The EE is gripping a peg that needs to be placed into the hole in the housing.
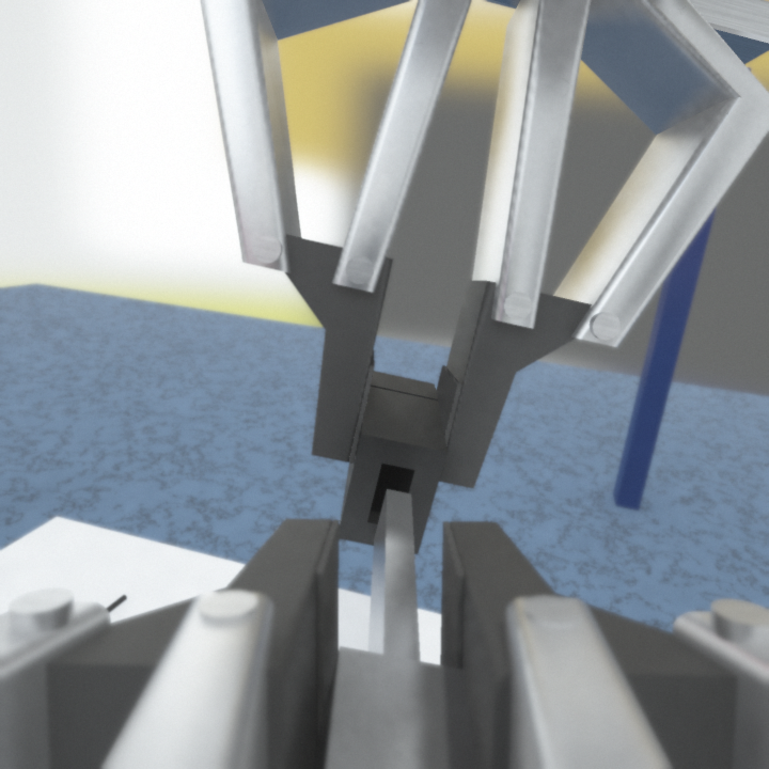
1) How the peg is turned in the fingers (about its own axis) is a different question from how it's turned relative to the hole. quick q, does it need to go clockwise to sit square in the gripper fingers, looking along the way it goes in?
no
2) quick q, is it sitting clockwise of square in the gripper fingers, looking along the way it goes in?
yes
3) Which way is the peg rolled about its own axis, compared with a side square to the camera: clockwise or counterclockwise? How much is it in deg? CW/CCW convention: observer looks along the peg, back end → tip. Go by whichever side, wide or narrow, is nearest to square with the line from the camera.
Clockwise, 13°
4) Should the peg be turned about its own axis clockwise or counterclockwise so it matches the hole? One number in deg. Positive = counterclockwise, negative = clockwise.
0
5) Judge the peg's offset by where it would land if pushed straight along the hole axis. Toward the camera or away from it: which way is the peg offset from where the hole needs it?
Away
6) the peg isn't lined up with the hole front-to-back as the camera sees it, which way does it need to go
forward, toward the camera
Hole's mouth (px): [390, 496]
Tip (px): [392, 517]
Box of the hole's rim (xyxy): [367, 463, 415, 528]
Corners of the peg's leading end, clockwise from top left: [386, 489], [411, 494], [397, 544], [373, 539]
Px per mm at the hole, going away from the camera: 5.2
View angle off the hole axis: 31°
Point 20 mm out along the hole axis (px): [389, 572]
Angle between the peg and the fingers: 15°
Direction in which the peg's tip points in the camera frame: [0.01, -0.34, 0.94]
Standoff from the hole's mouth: 0 mm
